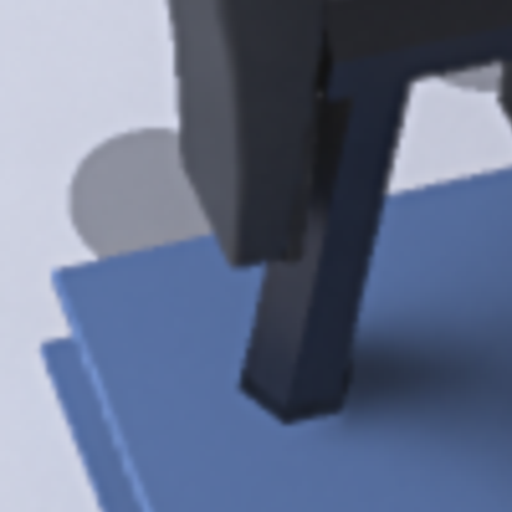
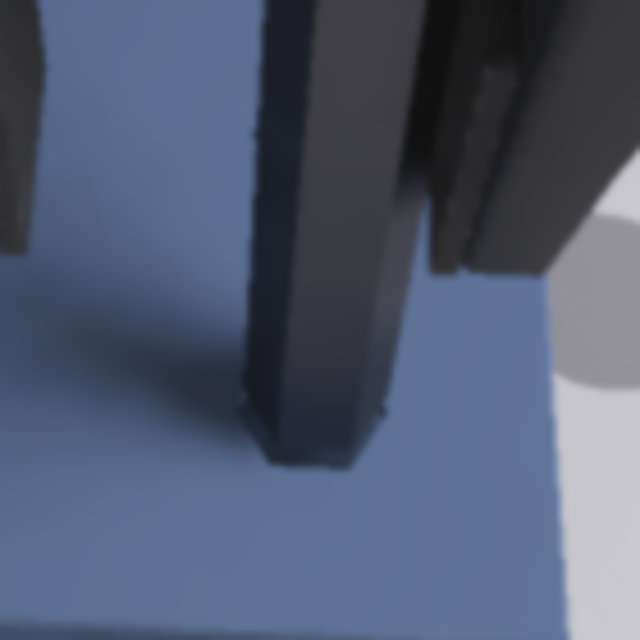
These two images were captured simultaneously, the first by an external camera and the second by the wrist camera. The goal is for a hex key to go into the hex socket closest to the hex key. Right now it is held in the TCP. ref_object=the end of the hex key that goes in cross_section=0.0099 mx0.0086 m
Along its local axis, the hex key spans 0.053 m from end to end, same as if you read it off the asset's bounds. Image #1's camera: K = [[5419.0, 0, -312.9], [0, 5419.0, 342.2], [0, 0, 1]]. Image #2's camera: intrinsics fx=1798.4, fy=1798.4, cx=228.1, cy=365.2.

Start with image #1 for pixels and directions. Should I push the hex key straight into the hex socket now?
Yes. It's lined up and straight, so slide it straight in.
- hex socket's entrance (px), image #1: (295, 375)
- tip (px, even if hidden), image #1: (295, 364)
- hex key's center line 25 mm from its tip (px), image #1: (332, 198)
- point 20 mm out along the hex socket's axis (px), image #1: (323, 244)
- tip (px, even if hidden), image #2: (314, 397)
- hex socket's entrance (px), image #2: (310, 408)
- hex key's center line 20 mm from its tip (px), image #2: (335, 225)
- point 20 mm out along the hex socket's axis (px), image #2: (332, 240)
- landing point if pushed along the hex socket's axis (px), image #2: (313, 410)
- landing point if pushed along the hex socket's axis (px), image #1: (293, 375)
